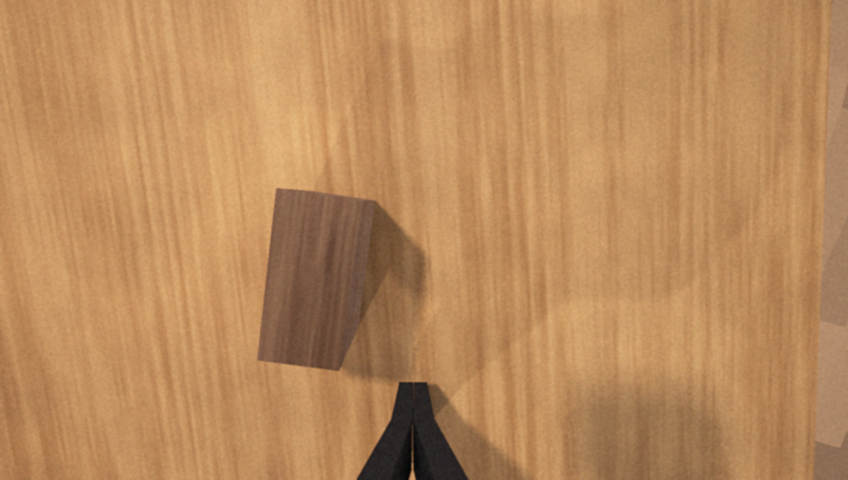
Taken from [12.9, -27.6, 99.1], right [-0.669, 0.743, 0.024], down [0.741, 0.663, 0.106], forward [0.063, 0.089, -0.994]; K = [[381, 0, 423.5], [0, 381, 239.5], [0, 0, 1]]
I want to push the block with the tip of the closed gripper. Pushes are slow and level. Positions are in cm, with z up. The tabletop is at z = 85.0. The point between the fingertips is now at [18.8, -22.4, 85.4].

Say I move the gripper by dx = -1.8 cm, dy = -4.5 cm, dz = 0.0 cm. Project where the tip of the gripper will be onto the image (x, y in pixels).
[352, 294]

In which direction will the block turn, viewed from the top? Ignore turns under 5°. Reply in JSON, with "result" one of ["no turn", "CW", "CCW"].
{"result": "CW"}

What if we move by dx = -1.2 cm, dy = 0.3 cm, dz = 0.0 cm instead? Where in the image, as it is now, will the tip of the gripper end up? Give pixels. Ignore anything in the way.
[439, 387]

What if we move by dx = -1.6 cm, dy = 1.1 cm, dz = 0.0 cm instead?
[462, 394]

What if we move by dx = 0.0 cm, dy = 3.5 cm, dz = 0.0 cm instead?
[481, 464]
